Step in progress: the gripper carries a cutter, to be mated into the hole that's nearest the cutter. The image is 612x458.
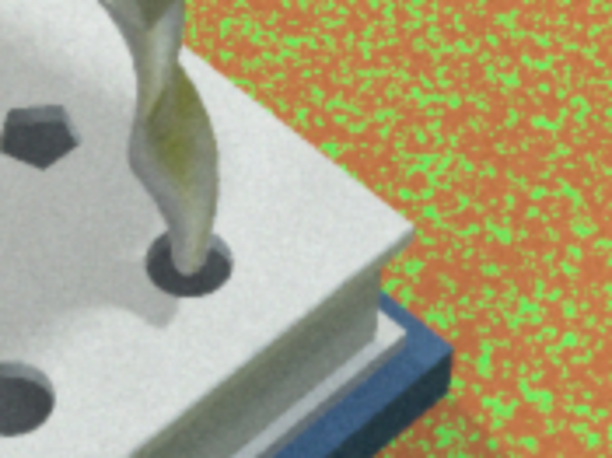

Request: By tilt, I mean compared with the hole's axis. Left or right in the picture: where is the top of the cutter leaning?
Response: Left
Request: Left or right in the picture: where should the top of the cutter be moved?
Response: Right
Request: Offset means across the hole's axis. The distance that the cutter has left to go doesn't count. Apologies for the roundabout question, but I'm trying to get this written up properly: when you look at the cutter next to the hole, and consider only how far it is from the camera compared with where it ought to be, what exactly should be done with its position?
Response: Move it farther from the camera
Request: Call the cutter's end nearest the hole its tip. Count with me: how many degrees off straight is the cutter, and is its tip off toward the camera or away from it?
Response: 8 degrees, toward the camera.
